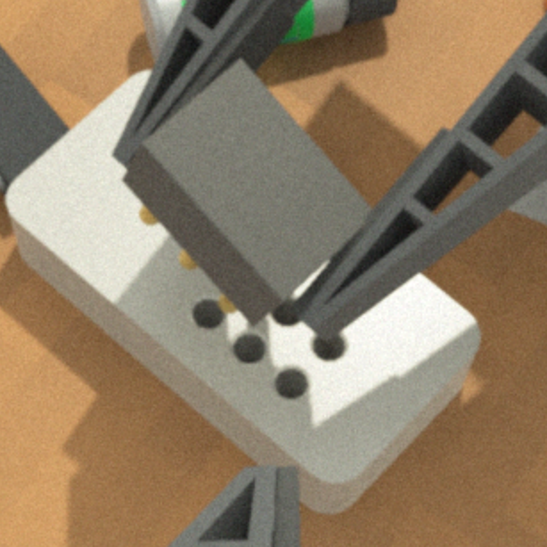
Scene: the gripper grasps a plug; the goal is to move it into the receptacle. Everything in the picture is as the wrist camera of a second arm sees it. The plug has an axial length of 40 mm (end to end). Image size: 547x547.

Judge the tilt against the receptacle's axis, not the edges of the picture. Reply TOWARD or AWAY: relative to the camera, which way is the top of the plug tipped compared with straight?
TOWARD

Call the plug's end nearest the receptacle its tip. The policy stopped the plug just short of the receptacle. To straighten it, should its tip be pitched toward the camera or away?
Its tip should be pitched toward the camera.

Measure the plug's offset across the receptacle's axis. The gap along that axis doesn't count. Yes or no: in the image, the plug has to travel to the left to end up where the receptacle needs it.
No

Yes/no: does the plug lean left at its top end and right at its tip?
no

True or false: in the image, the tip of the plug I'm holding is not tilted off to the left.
False

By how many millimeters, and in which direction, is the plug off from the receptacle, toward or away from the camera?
11.8 mm away from the camera

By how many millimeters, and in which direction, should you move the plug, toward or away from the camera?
11.8 mm toward the camera
